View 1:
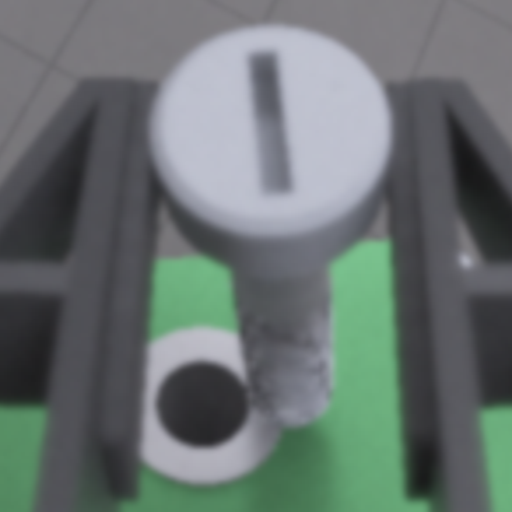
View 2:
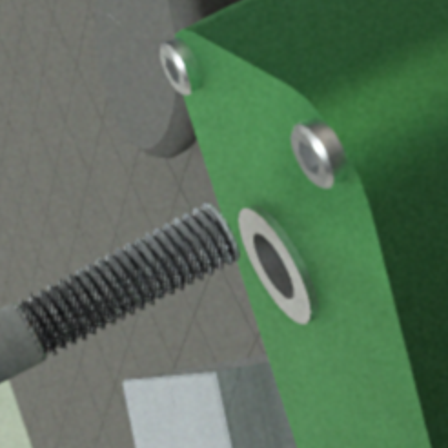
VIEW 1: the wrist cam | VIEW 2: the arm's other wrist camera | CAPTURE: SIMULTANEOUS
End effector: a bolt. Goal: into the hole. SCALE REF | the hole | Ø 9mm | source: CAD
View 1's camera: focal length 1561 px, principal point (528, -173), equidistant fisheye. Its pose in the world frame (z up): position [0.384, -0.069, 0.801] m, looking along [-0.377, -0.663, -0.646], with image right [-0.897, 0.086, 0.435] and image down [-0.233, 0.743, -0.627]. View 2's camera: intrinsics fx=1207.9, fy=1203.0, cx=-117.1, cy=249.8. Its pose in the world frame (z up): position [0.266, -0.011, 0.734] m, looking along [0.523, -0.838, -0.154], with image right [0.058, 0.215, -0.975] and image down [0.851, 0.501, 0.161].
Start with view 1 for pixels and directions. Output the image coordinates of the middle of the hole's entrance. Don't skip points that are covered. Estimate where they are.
(202, 404)

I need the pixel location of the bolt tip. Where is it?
(290, 387)

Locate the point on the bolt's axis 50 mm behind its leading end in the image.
(269, 125)

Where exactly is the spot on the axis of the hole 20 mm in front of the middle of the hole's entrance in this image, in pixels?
(189, 326)

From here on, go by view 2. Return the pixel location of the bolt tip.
(223, 231)

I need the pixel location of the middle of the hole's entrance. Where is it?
(273, 266)

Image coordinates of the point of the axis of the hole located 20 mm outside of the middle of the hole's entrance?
(125, 339)

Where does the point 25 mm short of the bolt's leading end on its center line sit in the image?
(33, 329)

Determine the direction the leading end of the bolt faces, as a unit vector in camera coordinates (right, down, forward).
[0.89, -0.46, 0.00]

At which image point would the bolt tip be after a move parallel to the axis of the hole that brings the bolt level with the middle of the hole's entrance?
(259, 213)

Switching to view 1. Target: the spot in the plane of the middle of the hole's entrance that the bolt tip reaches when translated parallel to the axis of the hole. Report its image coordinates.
(290, 404)

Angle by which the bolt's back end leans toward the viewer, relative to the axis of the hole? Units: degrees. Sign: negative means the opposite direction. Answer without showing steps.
0

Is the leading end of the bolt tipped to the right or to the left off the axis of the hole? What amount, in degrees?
right, 1°
